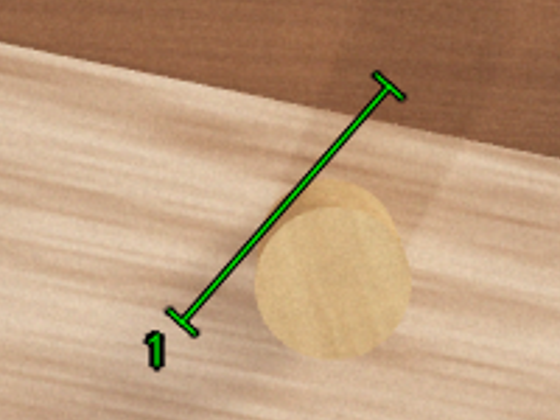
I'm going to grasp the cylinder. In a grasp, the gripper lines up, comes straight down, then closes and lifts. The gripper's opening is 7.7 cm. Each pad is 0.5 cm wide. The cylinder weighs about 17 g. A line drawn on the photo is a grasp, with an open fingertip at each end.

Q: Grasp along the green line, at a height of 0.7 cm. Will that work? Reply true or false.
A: false
